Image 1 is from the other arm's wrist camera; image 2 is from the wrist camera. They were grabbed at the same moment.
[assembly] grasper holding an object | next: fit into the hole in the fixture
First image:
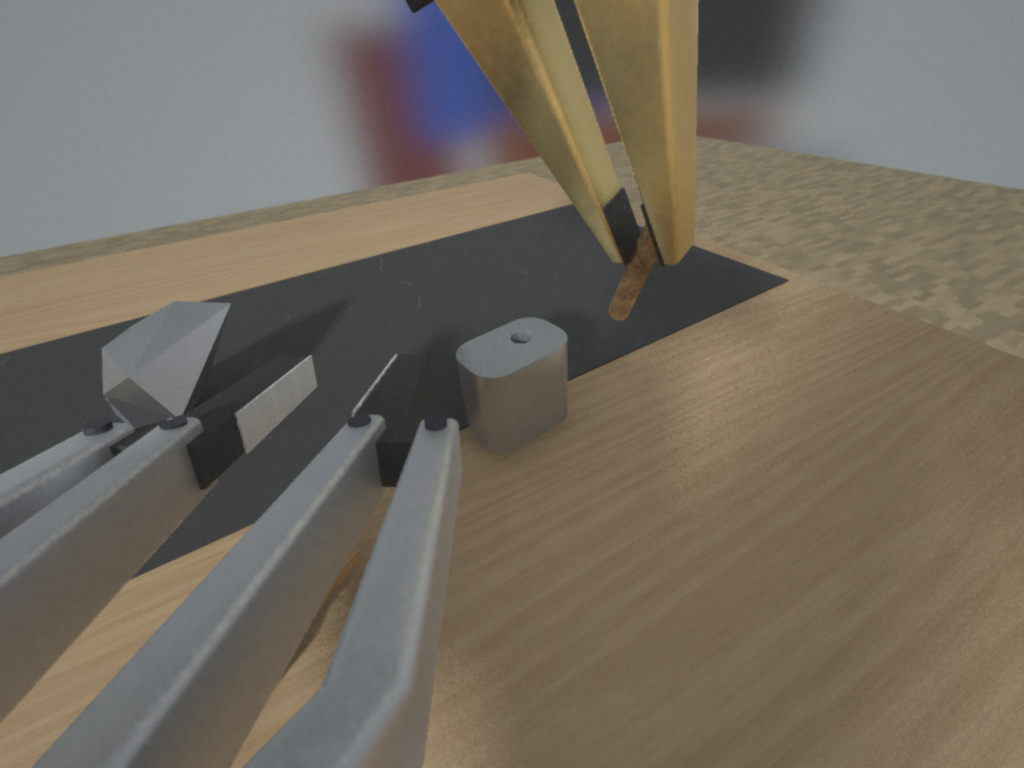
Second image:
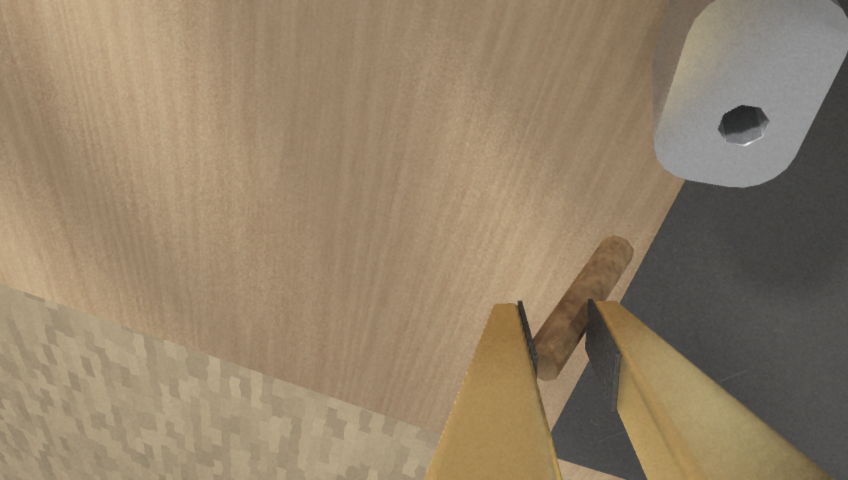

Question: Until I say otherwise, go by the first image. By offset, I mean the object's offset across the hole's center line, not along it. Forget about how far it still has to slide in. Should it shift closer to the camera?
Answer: Yes
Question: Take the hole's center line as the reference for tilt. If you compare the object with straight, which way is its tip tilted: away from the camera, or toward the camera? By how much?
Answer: Away from the camera, 14 degrees
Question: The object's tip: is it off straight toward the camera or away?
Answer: Away, by 14°.
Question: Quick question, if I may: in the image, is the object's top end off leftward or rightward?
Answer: It is off 14° rightward.
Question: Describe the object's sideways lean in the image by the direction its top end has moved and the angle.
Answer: Right, 14°
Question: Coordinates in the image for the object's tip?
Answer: (617, 313)
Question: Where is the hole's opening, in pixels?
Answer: (521, 337)
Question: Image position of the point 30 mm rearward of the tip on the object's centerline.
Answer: (648, 246)
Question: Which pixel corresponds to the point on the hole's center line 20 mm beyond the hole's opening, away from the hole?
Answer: (517, 286)
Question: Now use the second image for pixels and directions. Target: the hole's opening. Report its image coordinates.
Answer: (743, 125)
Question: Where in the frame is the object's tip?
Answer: (617, 249)
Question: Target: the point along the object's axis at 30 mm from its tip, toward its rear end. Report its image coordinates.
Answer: (560, 334)
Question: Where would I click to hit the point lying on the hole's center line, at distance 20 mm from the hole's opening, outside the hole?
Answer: (756, 186)
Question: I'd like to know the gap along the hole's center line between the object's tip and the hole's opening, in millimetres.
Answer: 3 mm
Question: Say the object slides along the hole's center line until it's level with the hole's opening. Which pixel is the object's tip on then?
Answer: (618, 241)
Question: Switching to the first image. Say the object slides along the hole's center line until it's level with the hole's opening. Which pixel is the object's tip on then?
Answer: (617, 319)
